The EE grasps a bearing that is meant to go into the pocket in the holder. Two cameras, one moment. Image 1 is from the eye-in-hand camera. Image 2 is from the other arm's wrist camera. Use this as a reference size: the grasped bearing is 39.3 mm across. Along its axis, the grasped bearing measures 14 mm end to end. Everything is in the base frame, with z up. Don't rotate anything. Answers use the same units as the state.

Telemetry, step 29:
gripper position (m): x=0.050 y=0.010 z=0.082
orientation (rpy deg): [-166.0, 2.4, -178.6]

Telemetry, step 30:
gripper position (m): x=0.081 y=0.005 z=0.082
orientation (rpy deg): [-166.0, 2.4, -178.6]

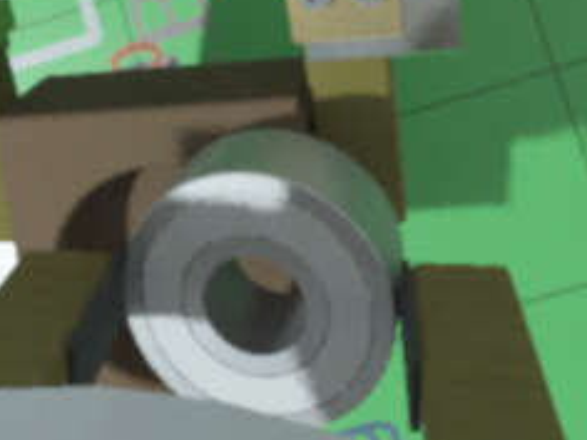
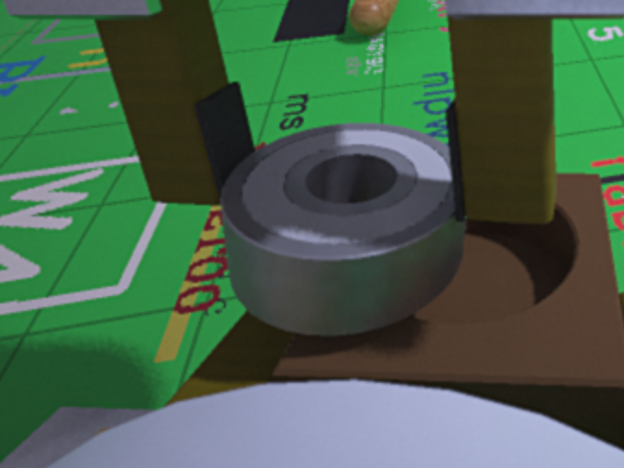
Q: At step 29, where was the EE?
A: x=0.050 y=0.010 z=0.082
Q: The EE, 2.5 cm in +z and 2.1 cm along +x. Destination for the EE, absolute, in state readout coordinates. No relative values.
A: x=0.102 y=0.005 z=0.107
